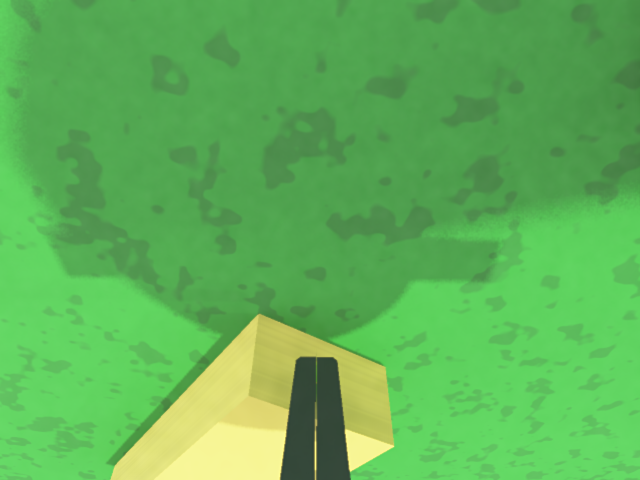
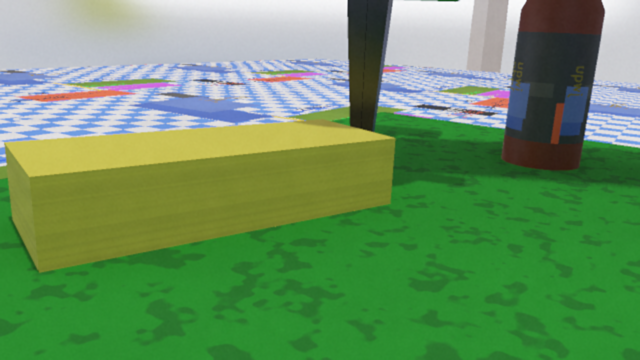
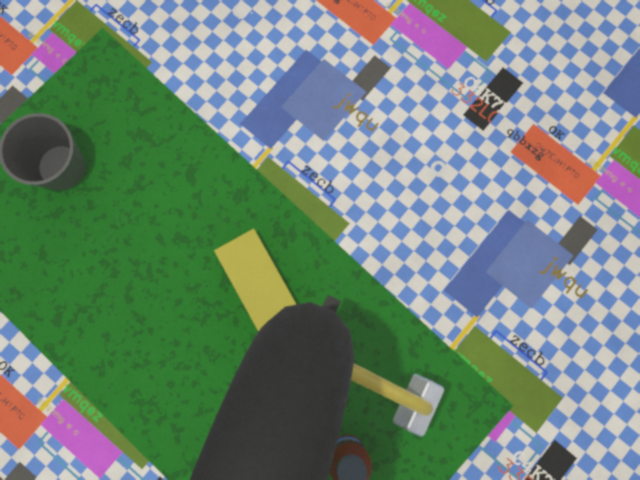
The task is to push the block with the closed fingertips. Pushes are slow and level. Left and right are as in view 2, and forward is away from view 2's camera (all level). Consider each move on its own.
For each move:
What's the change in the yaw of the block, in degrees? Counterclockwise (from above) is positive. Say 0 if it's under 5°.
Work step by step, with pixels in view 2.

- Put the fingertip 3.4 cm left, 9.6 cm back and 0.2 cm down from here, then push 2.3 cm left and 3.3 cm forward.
Center of mass: [217, 176]
Path: [277, 191] to [221, 163]
The line of the push goes through the center of mass.
That leaves almost no lever to turn it.
Answer: 0

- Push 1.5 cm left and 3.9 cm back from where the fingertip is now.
Center of mass: [217, 176]
Path: [361, 134] to [333, 150]
Looking along the push, its line passes 3.5 cm left of the center of mass.
Pushing on the left turns it clockwise.
Answer: -9
